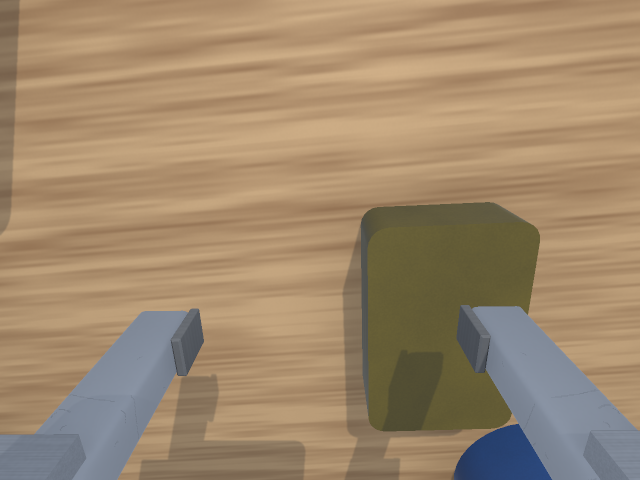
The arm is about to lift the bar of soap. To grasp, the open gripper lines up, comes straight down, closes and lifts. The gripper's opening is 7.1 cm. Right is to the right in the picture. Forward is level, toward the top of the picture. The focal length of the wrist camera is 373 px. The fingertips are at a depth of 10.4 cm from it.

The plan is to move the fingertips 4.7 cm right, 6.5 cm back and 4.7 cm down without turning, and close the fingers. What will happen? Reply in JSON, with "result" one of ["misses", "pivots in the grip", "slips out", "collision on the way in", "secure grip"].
{"result": "secure grip"}

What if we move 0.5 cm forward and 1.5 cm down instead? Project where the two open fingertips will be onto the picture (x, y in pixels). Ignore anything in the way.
(215, 284) and (443, 280)

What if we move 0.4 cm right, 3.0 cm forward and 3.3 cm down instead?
(234, 193) and (447, 189)
